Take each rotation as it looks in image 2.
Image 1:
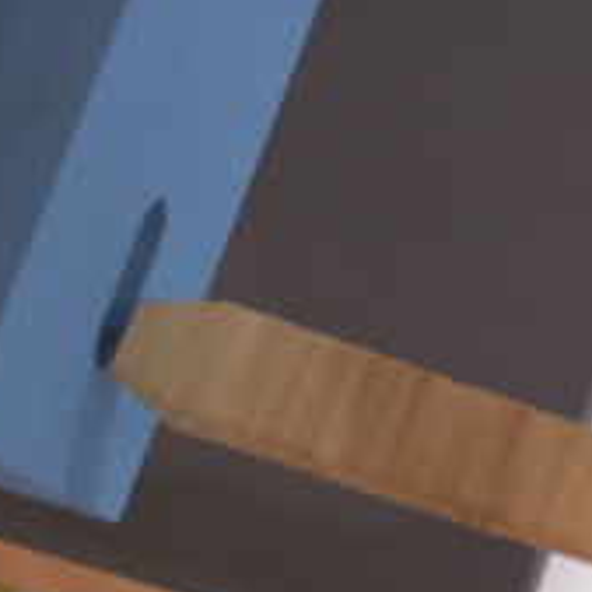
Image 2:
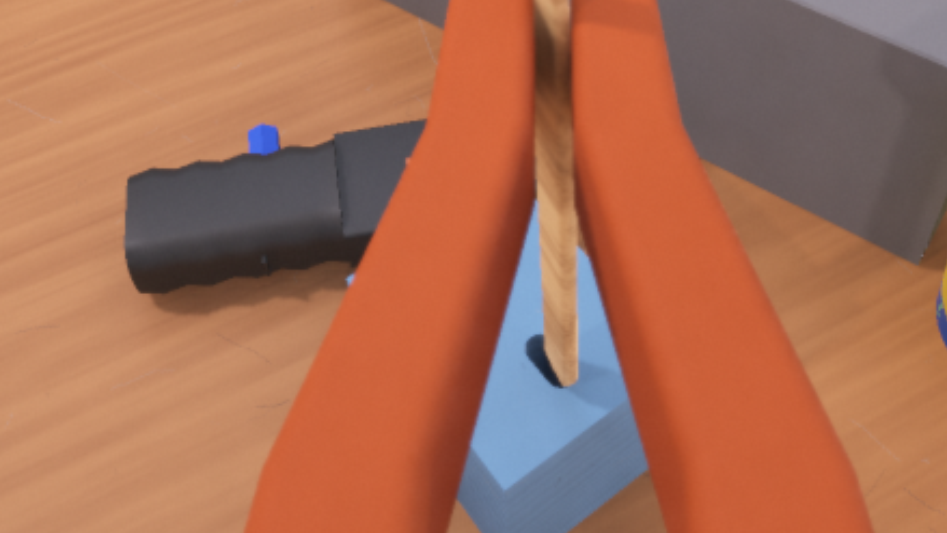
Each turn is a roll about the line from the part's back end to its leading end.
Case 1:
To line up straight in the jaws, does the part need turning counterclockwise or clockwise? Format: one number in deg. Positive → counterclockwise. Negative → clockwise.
-27
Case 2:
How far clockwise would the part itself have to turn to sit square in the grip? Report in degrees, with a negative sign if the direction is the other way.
+27
